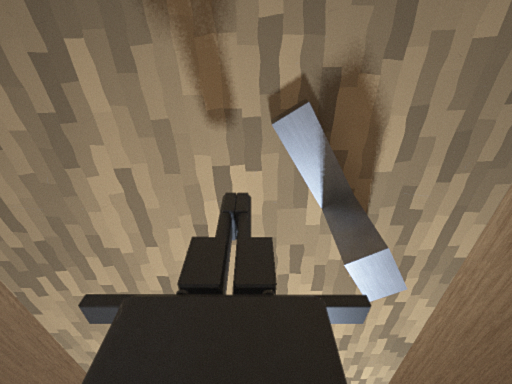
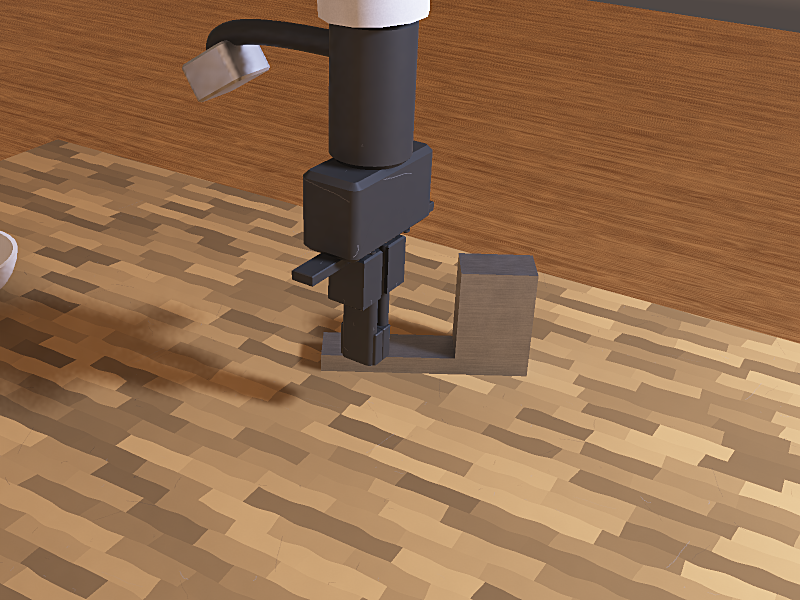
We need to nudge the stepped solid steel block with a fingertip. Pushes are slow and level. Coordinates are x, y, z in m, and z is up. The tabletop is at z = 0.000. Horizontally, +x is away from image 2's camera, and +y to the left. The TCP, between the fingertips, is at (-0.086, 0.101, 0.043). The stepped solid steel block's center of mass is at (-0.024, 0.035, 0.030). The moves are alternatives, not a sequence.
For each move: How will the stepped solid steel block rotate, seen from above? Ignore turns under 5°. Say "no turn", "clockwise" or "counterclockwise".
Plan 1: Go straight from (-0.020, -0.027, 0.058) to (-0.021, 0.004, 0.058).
no turn
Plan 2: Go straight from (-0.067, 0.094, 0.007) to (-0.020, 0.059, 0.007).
clockwise
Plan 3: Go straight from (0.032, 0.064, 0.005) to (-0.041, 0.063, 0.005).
counterclockwise
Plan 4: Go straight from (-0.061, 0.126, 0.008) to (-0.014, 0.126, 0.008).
clockwise
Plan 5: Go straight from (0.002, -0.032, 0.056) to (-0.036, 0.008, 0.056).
clockwise
